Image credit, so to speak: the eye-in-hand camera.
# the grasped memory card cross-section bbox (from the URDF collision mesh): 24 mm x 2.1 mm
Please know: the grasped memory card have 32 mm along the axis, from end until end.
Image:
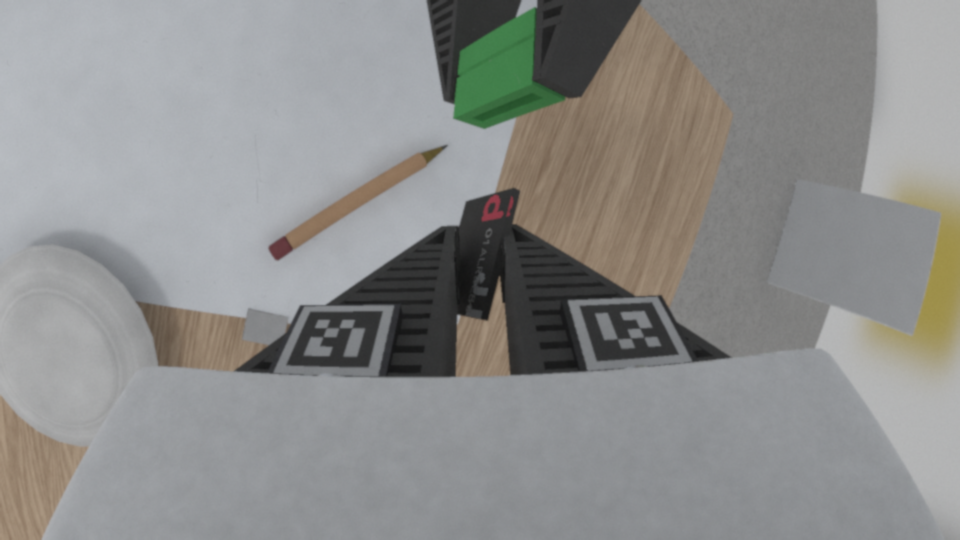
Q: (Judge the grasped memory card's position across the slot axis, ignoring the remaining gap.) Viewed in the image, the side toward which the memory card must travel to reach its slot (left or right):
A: Right

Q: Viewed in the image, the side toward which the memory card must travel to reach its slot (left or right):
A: Right

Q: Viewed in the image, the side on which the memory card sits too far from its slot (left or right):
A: Left

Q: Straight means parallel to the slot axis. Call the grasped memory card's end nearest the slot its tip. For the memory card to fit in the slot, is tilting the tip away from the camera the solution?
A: No

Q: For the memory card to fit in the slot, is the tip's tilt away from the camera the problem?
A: Yes

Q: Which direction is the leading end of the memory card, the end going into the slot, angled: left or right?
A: right
